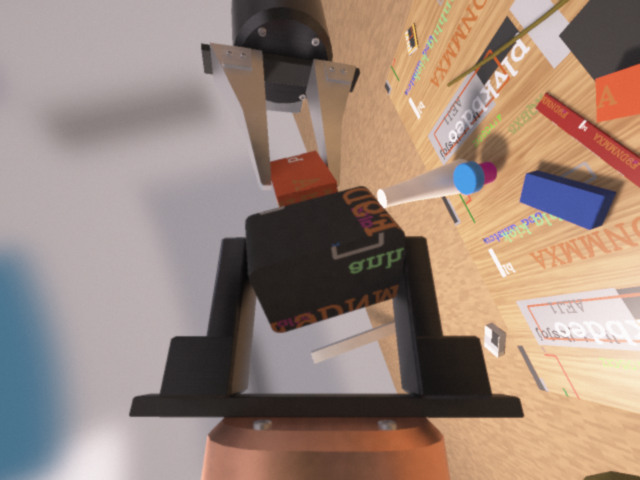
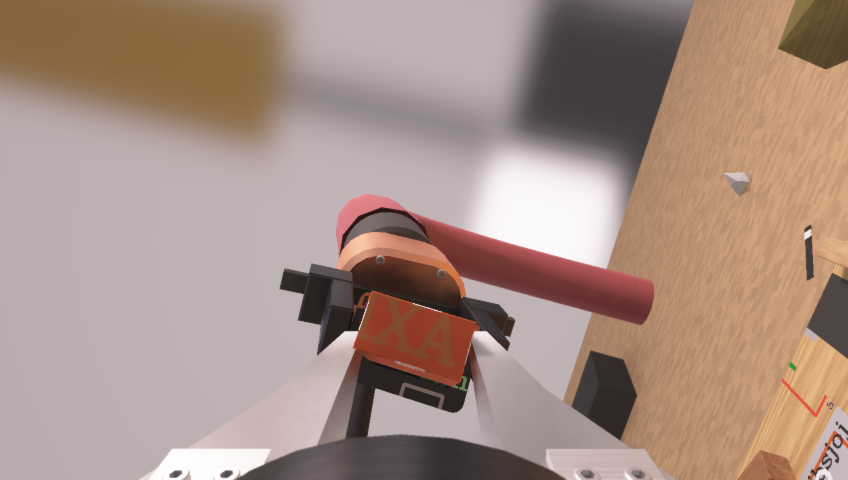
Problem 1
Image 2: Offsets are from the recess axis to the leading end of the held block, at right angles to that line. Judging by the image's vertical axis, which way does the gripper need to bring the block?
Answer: Up

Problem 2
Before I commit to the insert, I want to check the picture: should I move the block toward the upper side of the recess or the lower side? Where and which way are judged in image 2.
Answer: Move it toward the upper side in the picture.

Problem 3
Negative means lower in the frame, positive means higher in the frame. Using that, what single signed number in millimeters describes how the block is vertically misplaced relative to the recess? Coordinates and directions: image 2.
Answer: -1.0 mm

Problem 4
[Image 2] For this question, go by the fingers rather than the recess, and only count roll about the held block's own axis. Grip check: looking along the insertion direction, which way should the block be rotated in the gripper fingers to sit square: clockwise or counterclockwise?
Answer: Counterclockwise

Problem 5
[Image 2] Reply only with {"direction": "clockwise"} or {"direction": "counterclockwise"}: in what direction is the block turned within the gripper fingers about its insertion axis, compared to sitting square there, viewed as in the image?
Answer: {"direction": "clockwise"}

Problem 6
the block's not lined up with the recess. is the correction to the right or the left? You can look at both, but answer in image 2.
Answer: to the left

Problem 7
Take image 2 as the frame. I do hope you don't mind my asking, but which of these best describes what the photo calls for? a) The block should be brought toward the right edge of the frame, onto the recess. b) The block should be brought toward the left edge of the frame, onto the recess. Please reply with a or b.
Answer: b
